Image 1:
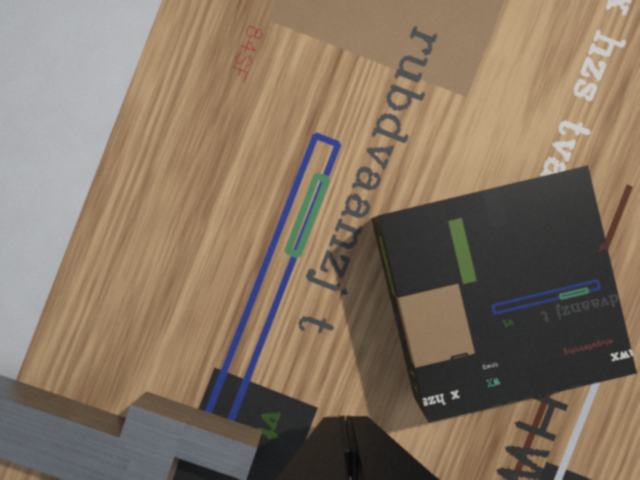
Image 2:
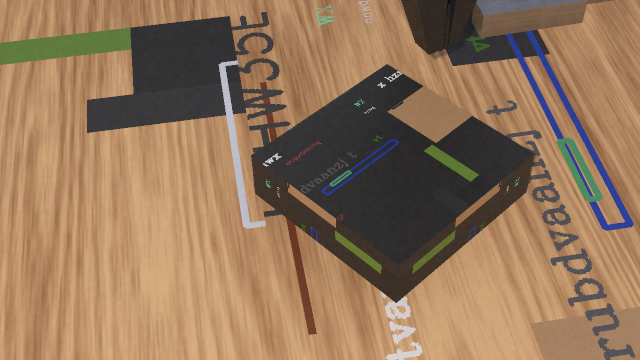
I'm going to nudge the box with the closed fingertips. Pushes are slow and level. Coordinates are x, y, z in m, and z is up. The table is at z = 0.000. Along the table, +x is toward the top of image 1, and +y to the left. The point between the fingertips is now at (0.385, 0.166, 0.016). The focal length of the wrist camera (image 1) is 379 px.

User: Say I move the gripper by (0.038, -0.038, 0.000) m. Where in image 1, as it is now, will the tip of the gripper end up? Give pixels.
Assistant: (455, 319)

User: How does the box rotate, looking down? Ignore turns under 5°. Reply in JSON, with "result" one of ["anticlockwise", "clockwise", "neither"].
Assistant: {"result": "neither"}
